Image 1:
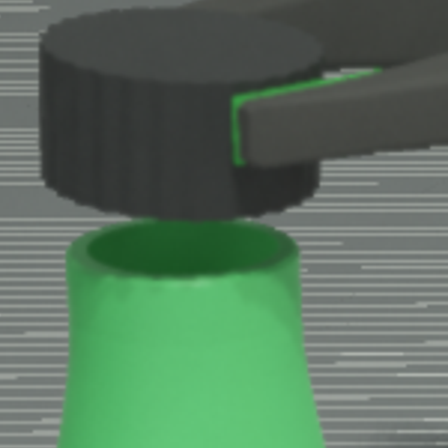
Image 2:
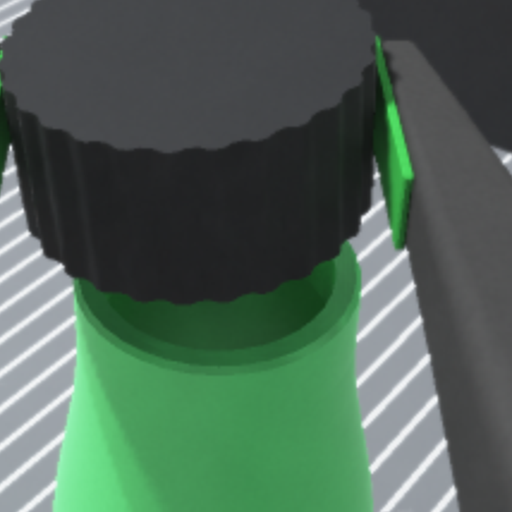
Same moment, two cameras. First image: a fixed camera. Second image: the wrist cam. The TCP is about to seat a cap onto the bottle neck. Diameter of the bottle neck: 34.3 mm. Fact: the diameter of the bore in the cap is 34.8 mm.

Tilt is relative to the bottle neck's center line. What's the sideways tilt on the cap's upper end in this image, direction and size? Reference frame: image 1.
Right, 3.1°
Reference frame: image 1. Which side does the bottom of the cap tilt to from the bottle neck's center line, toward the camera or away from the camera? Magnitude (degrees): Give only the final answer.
Away, 2.4 degrees
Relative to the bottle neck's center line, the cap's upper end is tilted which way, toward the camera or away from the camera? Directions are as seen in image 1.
Toward
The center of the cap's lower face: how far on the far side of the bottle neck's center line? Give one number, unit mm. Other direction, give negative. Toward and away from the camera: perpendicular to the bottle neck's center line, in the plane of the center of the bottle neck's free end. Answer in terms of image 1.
-2.8
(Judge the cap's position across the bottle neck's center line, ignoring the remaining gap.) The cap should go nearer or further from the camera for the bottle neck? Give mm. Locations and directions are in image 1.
Further, 2.8 mm.
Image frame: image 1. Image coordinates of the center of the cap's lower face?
(180, 177)
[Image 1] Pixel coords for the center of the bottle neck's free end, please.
(182, 247)
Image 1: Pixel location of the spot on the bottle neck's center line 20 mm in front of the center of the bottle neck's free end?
(177, 111)
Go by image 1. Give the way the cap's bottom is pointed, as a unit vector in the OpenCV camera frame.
[-0.07, 0.88, 0.47]
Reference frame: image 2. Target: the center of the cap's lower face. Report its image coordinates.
(197, 183)
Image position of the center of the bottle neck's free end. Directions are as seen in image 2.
(217, 266)
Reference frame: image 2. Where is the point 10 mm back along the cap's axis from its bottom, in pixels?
(191, 112)
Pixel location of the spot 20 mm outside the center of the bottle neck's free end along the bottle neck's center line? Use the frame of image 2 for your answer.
(219, 127)
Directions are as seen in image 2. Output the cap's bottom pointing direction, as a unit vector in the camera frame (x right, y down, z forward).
[0.07, 0.82, 0.57]
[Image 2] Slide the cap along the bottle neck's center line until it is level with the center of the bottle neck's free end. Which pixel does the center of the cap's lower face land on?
(197, 257)
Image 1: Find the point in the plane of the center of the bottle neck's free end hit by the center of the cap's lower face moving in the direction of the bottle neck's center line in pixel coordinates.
(183, 252)
